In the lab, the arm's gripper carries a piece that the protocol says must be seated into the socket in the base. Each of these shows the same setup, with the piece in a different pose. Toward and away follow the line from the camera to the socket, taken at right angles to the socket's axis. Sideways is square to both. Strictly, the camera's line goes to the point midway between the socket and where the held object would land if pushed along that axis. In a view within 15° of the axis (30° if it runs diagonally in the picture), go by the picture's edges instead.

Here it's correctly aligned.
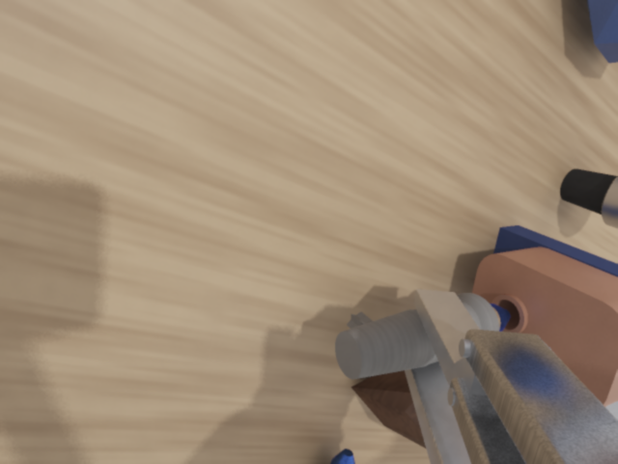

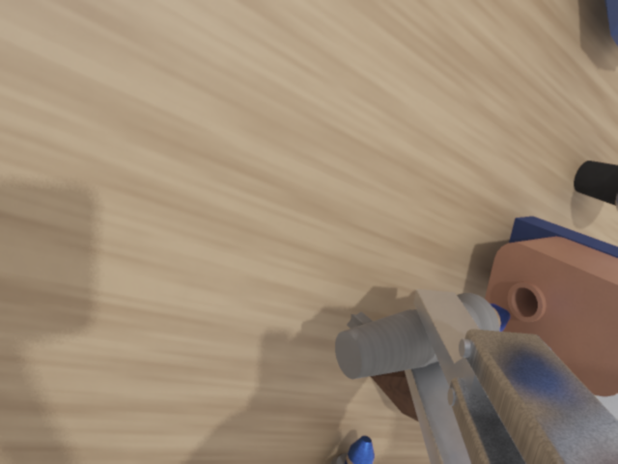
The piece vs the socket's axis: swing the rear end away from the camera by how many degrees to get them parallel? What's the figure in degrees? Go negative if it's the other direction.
0.0
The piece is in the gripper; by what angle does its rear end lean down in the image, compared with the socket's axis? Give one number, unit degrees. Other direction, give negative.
0.0
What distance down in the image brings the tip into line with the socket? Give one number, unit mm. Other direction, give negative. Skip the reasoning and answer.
-3.3

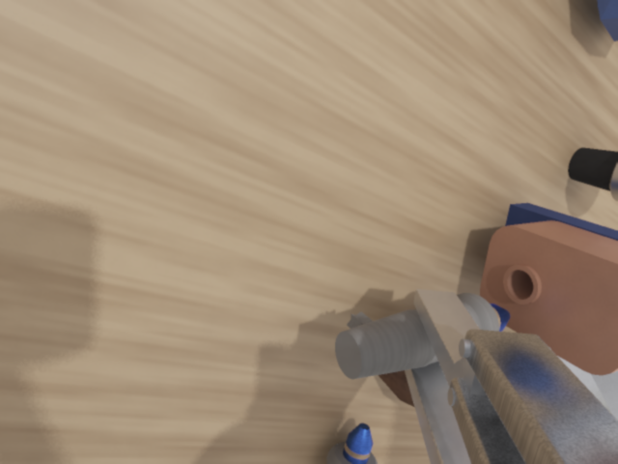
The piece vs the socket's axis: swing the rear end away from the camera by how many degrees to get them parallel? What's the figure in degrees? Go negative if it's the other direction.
0.0
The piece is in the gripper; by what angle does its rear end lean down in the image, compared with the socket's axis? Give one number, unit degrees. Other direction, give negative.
0.0
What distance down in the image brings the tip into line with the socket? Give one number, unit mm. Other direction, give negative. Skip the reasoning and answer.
-11.1

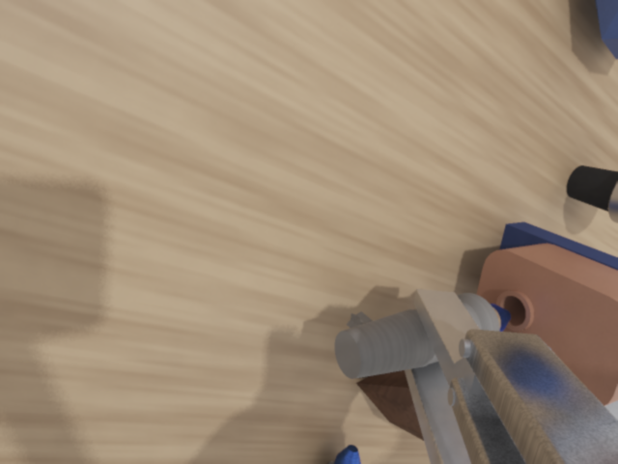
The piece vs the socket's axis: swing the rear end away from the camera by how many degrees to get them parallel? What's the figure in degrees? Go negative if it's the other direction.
0.0
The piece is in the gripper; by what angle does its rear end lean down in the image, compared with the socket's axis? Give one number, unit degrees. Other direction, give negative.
0.0
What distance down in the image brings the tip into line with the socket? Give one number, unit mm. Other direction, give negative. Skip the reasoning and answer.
-1.2

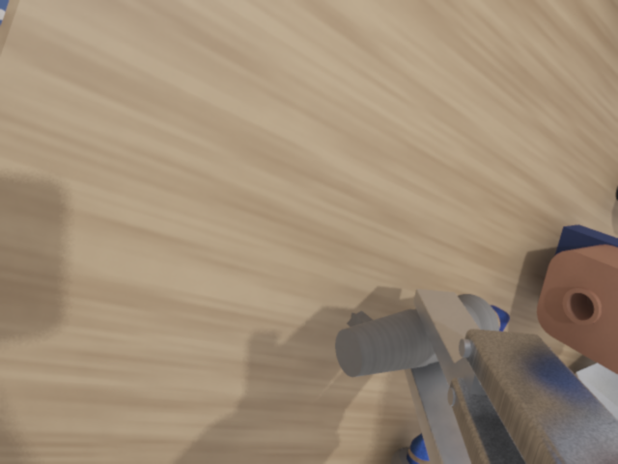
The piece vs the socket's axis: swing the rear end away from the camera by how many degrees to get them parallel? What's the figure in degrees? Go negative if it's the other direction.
0.9
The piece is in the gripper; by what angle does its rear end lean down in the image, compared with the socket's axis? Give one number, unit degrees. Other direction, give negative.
-1.0
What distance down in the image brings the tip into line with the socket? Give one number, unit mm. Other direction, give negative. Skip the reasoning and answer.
4.0

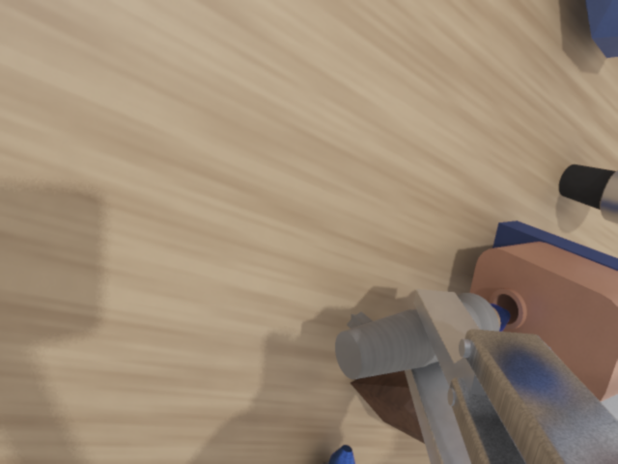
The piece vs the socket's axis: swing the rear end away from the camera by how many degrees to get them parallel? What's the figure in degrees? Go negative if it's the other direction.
0.0
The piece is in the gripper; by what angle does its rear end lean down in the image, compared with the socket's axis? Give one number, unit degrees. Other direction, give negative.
0.0
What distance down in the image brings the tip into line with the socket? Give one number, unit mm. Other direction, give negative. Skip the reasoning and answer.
-2.4

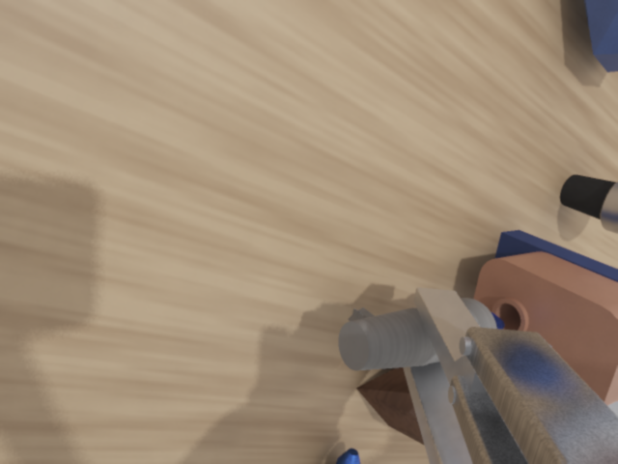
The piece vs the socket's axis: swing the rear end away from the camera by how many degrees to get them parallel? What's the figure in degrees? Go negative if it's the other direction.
6.1
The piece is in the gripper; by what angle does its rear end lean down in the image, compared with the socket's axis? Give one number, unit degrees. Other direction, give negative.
-3.9
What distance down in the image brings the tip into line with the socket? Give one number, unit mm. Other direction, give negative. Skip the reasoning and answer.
-1.7

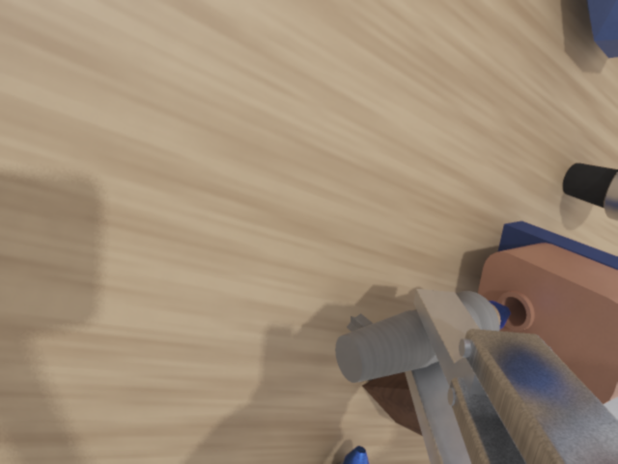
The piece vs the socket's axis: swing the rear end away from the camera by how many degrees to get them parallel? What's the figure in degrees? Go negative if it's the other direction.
0.0
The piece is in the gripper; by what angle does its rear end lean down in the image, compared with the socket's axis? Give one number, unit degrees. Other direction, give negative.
0.0
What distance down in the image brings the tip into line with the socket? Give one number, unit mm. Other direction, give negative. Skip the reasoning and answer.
0.9
